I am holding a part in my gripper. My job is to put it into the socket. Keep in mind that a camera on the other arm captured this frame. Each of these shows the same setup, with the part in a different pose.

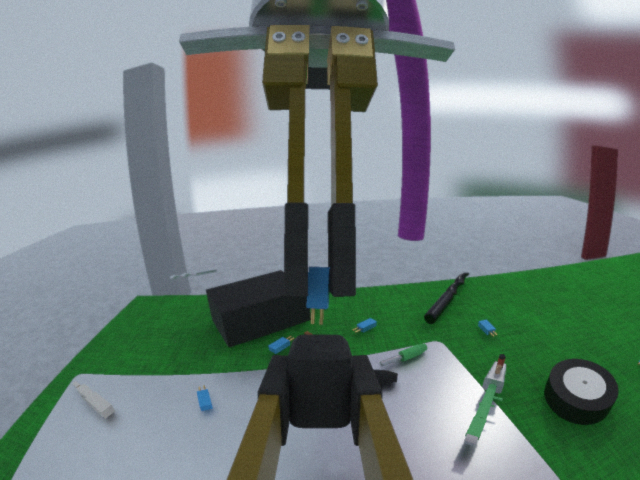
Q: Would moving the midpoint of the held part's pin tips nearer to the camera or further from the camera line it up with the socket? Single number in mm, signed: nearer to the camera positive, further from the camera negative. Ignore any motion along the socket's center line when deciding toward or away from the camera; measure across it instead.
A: 1.3
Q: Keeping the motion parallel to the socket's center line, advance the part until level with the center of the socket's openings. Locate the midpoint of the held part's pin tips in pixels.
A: (316, 341)

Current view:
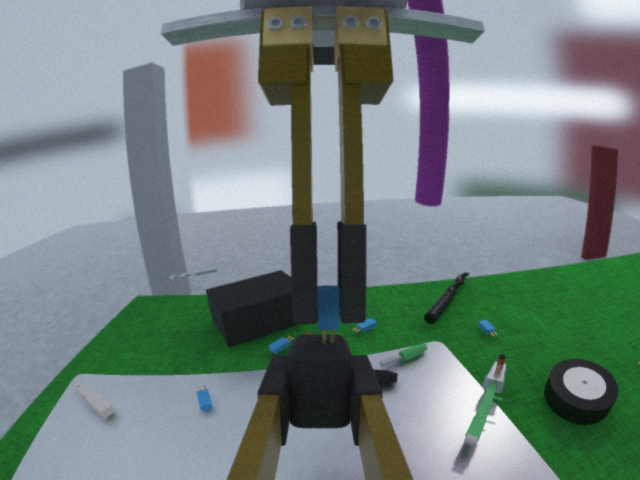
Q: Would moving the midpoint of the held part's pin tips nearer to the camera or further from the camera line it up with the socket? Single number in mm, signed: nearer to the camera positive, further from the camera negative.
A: -2.4
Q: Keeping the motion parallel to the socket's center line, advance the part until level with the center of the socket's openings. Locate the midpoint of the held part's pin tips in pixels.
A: (328, 343)

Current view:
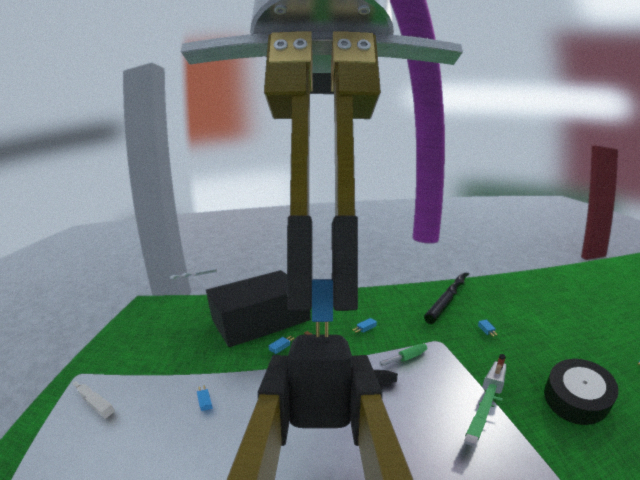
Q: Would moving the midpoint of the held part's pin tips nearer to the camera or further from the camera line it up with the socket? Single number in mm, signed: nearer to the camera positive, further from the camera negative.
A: 0.0
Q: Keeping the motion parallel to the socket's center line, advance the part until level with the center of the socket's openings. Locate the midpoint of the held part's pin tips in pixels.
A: (322, 341)

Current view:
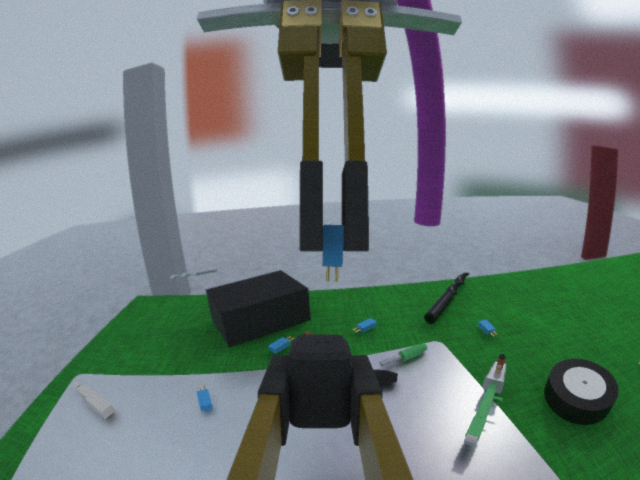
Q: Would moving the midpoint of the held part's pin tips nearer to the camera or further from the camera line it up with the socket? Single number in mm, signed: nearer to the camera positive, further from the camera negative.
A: 5.2
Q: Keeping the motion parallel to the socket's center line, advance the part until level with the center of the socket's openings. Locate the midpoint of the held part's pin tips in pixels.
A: (331, 338)

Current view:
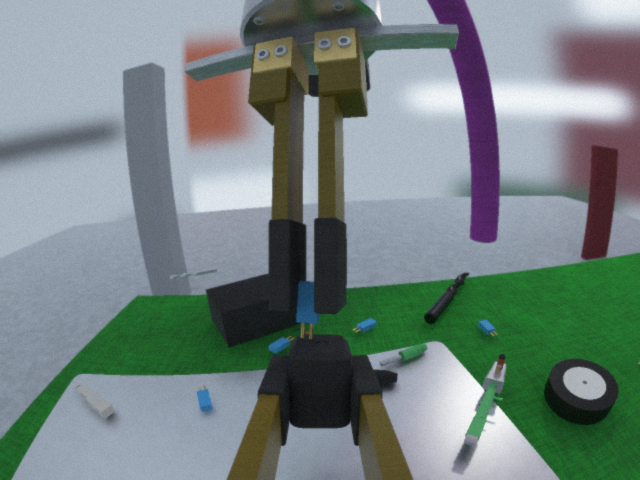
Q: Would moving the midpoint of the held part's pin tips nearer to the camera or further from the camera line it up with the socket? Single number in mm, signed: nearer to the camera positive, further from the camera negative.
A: 1.0
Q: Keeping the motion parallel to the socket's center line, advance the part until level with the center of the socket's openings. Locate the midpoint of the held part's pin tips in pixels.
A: (306, 341)
